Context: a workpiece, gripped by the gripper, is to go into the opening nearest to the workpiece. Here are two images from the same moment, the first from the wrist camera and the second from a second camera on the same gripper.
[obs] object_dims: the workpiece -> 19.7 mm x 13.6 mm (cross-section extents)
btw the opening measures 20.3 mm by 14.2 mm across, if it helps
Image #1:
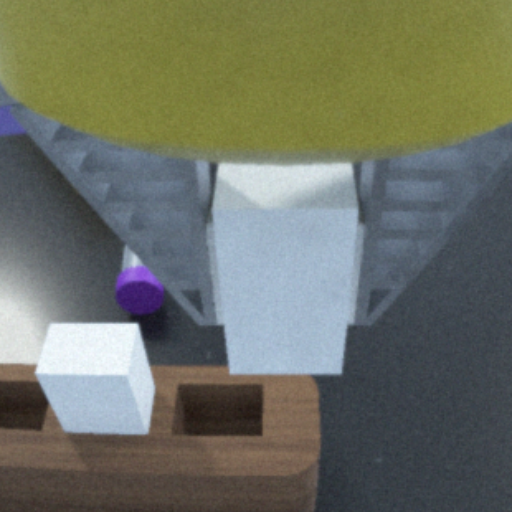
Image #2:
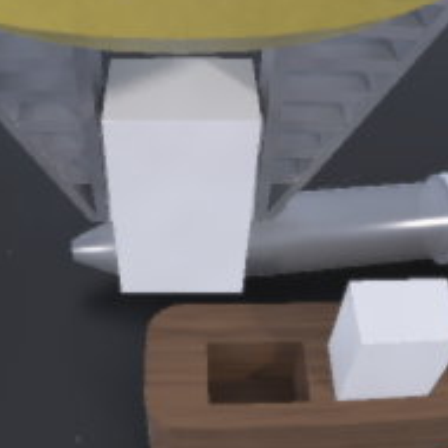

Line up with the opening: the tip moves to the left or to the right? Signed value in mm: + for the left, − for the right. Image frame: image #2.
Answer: -16

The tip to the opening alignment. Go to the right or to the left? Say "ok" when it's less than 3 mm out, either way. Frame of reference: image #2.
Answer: Right

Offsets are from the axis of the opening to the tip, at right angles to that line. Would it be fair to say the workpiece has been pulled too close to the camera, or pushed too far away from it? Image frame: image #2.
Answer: pushed

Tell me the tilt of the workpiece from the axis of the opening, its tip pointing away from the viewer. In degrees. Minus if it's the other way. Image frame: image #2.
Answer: 0

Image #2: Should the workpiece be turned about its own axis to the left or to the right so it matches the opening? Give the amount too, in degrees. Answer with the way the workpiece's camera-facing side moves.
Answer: 0°

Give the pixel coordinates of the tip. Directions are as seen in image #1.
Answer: (285, 344)

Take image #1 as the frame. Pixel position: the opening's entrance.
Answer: (218, 409)

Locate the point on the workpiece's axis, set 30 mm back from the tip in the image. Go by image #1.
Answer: (285, 215)

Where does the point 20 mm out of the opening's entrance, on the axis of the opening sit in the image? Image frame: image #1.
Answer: (209, 354)

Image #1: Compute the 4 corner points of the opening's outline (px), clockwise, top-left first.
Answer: (177, 383), (263, 384), (262, 436), (171, 435)

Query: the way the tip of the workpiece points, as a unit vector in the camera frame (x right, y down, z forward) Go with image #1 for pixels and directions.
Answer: [-0.01, 0.67, 0.74]

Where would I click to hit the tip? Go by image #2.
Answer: (181, 260)

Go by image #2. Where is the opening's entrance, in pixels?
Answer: (257, 372)

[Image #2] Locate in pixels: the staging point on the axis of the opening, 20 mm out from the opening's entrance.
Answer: (267, 319)

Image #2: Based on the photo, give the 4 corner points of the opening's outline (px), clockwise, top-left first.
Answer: (206, 343), (303, 341), (310, 401), (208, 404)

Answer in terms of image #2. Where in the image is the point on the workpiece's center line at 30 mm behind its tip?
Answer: (181, 124)

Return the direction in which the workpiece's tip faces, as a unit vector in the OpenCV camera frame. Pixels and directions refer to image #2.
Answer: [-0.01, 0.67, 0.74]

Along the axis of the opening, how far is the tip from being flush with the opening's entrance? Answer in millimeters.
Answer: 30 mm

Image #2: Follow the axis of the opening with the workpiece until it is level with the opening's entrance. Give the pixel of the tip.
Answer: (182, 349)

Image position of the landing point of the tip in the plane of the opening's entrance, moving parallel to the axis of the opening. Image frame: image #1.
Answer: (285, 430)

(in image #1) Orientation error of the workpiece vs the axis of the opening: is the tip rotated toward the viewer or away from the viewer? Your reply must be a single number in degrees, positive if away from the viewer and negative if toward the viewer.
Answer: 0
